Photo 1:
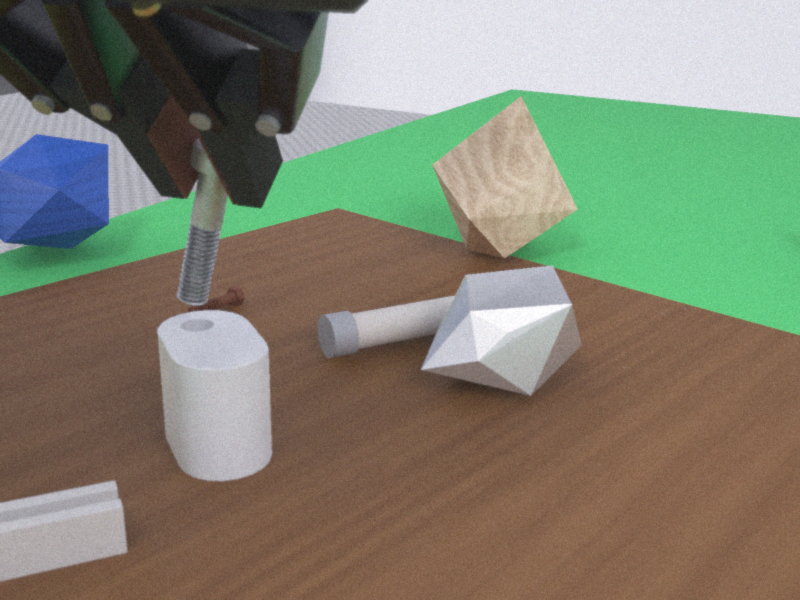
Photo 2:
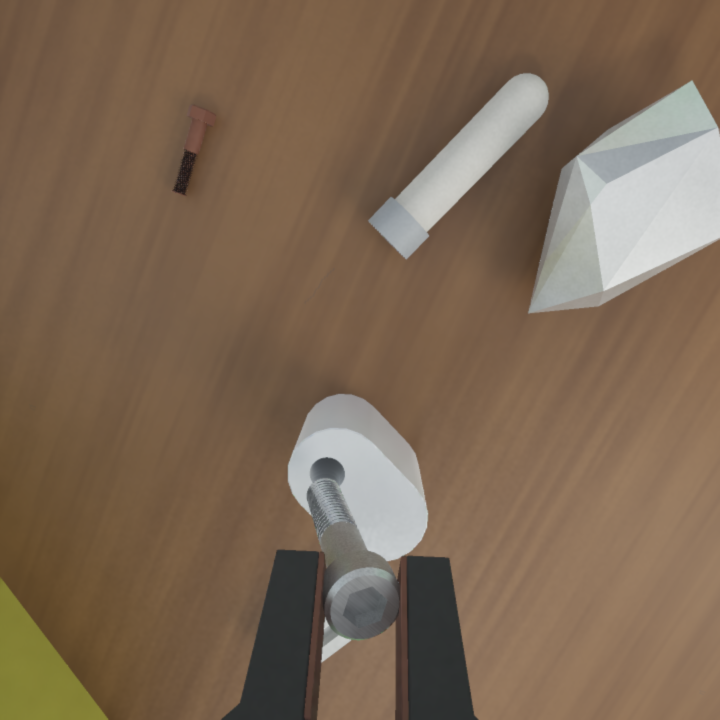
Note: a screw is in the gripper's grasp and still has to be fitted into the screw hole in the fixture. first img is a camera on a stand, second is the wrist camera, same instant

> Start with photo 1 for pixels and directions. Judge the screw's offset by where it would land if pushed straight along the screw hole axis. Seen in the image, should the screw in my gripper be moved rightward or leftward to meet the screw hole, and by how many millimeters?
Rightward, 1 mm
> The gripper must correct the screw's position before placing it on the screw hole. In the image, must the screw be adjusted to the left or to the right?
To the right
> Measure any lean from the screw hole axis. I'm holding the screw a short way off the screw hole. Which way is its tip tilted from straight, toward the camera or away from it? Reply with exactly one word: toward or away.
away
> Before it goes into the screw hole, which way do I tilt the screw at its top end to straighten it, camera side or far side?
Far side
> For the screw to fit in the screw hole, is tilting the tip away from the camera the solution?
No
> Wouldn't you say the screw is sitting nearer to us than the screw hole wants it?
Yes
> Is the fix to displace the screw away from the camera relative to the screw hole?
Yes
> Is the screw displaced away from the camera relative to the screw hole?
No
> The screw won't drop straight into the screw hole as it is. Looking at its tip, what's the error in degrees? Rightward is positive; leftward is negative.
-12°
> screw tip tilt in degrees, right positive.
-12
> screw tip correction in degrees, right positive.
12
